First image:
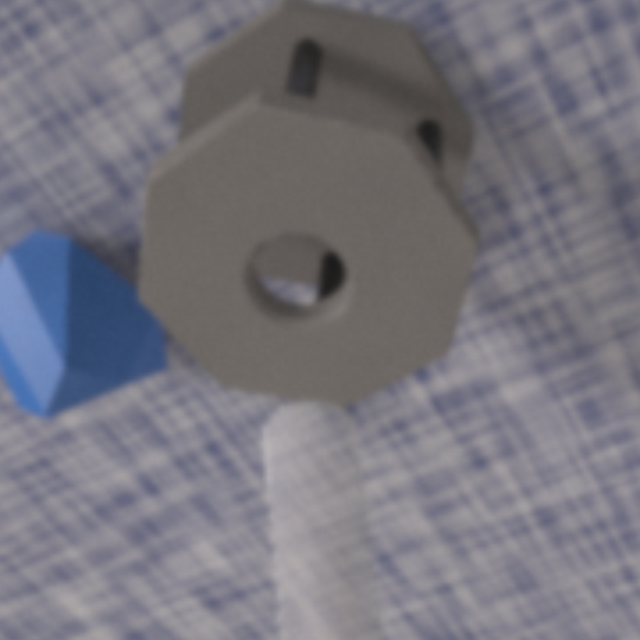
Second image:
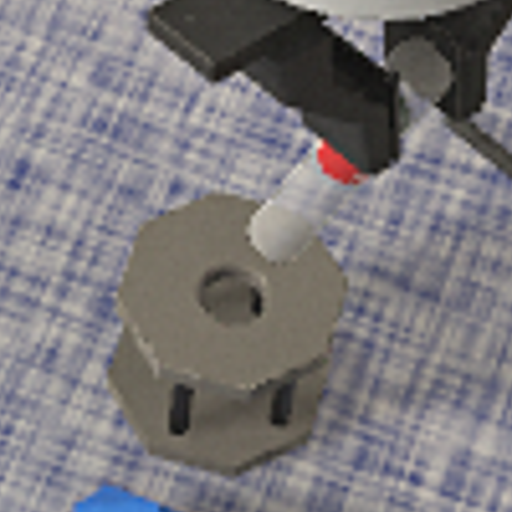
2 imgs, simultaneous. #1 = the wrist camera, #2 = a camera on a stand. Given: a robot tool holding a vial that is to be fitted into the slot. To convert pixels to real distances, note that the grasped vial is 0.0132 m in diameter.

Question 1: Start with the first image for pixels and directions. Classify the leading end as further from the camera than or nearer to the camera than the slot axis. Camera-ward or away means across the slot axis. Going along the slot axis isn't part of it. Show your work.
The first image: leading end at (308, 424), slot at (299, 282)
The second image: leading end at (274, 238), slot at (234, 294)
Let g be the gap along the axis, d the offset away from the first image's camera, and s the offset to the right in the first image
s ≈ 4.3 mm
In the first image it looks 19.6 mm out along the axis: 0.54 g + 0.84 d - 0.02 s = 19.6
In the second image it looks 13.7 mm out along the axis: 0.54 g - 0.65 d + 0.54 s = 13.7
Solving: g = 27.8 mm, d = 5.6 mm
=> Further

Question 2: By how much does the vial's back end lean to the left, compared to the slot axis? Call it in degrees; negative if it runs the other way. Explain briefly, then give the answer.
Leading end at (308, 424)
30 mm back along its center line: (329, 608)
If it were straight, that would be at (289, 575)
The difference has a component of 46.2 px to the right
At about 7.77 px/mm, that's 46.2 / 7.77 = 5.9 mm
Its back end leans asin(5.9 / 30) = 11° that way, so its leading end points to the left
=> -11

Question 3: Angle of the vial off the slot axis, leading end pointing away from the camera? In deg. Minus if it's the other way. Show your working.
If it were straight, the vial would be seen about 40° from end-on
It's seen about 54° from end-on
Its back end leans 54 - 40 = 14° further from the camera, so its leading end points nearer to the camera
=> -14

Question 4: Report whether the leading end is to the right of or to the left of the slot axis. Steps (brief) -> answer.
Leading end at (308, 424), slot at (299, 282)
Gap along the axis ≈ 27.7 mm
Pushed straight in, it lands at (322, 315)
Its miss has a component of 27.3 px to the right
Scale that way ≈ 6.31 px/mm
Offset = 27.3 / 6.31 = 4.3 mm
=> Right
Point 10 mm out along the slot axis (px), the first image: (293, 318)
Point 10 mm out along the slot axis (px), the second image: (238, 270)
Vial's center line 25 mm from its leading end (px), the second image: (317, 188)
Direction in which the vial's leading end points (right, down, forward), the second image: [-0.36, 0.49, 0.79]
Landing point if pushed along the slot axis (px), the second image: (262, 304)

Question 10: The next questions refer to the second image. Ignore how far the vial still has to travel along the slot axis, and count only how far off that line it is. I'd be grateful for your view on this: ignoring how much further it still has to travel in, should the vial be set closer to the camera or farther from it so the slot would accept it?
farther

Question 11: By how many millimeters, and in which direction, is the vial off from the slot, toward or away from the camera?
1.4 mm toward the camera
